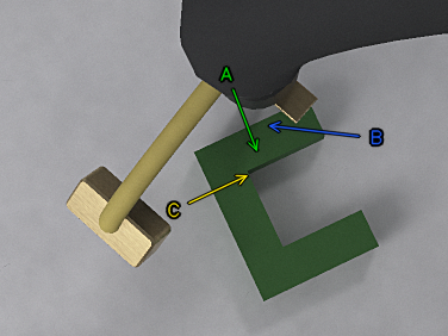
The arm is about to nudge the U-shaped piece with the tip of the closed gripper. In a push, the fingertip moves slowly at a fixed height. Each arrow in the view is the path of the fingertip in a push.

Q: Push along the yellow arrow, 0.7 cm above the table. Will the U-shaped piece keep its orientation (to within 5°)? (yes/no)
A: no
